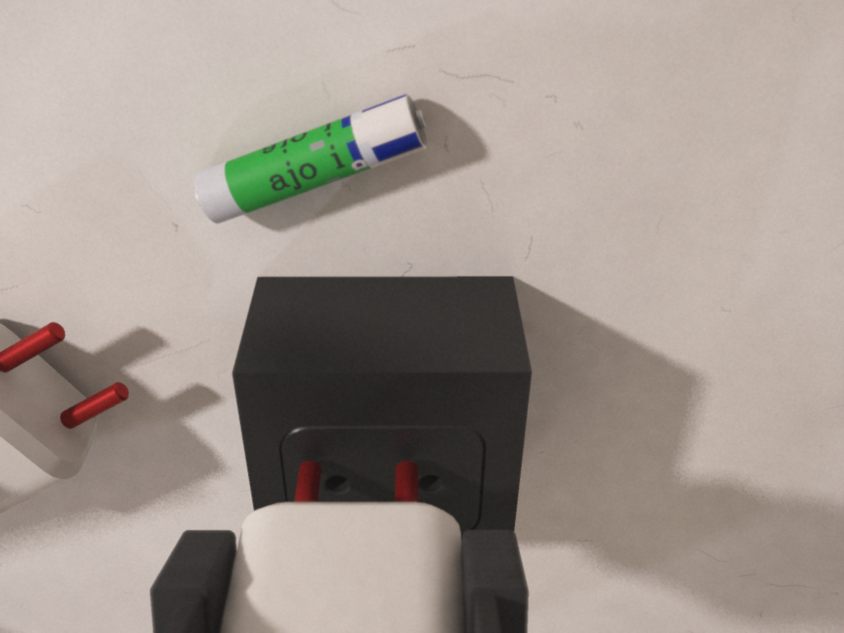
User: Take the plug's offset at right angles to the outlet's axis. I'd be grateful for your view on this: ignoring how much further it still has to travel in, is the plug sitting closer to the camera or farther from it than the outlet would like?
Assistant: closer

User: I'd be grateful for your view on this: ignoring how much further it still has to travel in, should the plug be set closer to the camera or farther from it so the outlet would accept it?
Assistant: farther

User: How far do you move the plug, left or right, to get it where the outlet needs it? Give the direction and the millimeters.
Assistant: 5.1 mm right

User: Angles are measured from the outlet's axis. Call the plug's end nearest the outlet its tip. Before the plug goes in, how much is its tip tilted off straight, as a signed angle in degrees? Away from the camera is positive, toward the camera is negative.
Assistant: -3°
